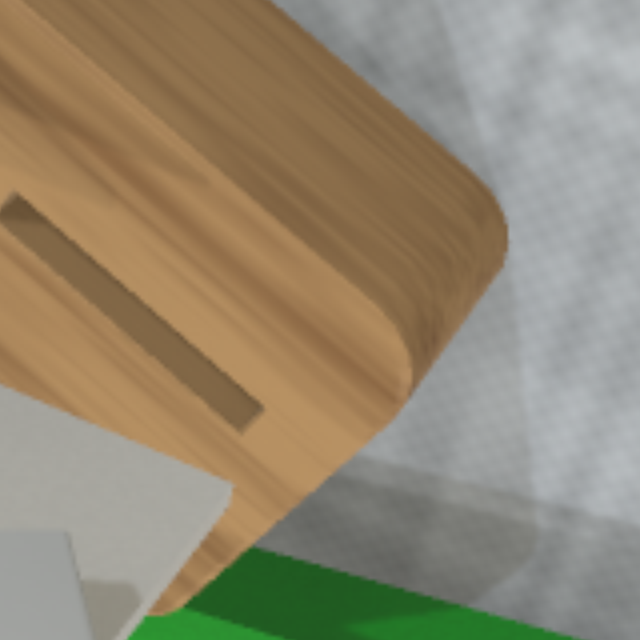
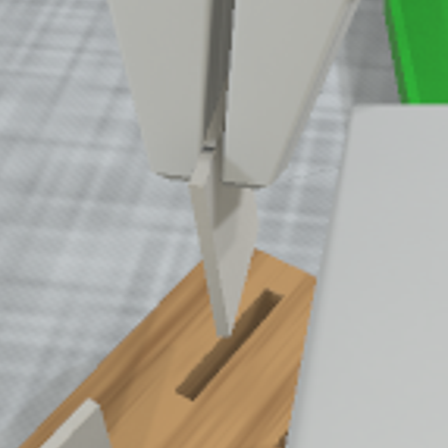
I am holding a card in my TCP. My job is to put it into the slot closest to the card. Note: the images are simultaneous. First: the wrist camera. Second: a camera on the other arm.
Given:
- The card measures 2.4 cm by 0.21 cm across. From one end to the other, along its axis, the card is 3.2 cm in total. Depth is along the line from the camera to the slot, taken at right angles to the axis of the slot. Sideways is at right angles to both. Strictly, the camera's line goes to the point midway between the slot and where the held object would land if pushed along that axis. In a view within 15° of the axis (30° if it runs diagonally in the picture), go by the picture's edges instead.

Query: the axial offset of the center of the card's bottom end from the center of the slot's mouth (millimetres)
12.1 mm

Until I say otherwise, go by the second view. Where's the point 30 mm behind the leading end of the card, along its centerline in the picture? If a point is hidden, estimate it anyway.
(216, 138)

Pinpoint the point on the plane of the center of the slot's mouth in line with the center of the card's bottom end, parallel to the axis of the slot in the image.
(243, 327)

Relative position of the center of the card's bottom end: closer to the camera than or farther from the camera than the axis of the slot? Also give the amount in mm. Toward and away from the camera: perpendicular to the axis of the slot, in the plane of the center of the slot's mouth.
farther, 2.7 mm

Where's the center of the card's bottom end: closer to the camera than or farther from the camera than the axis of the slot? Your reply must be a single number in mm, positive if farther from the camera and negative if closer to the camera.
+2.7

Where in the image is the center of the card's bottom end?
(239, 280)

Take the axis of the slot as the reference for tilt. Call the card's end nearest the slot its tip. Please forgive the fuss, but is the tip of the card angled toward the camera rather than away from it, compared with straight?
Yes

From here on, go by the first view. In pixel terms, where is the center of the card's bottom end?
(84, 429)

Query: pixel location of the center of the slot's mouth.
(125, 312)

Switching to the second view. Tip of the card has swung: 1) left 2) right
2

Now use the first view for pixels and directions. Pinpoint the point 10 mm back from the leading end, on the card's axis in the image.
(17, 504)

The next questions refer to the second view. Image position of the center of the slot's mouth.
(231, 341)

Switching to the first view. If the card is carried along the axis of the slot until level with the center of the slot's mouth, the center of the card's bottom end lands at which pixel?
(160, 343)

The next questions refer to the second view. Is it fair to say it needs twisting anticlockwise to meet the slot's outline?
No

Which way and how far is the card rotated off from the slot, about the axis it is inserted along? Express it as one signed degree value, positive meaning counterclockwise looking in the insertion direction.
+25°

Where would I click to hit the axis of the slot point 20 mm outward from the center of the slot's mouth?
(221, 261)

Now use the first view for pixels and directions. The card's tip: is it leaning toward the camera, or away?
away

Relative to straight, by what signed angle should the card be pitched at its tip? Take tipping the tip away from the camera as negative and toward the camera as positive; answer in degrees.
+3°
